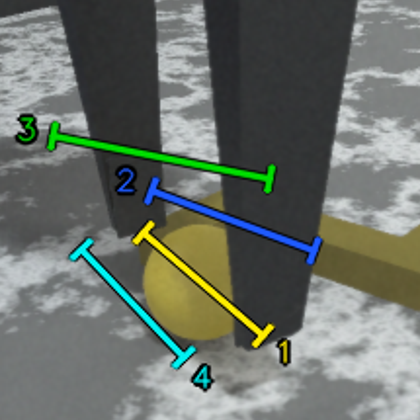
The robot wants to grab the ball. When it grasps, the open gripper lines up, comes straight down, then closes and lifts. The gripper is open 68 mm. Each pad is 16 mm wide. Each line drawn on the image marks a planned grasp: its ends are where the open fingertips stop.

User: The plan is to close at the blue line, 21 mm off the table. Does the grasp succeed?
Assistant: No.
